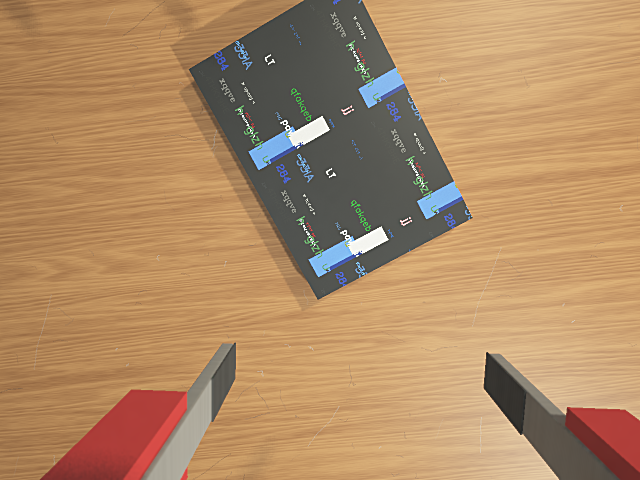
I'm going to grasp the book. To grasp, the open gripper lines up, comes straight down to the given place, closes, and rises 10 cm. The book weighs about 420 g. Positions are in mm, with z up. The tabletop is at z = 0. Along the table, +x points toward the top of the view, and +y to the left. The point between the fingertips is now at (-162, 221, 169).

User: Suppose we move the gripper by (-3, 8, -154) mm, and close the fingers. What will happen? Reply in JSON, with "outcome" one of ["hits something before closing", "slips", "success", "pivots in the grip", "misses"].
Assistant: {"outcome": "slips"}

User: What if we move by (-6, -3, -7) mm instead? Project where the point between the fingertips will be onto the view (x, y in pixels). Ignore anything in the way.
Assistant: (366, 372)

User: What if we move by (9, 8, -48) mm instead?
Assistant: (336, 305)
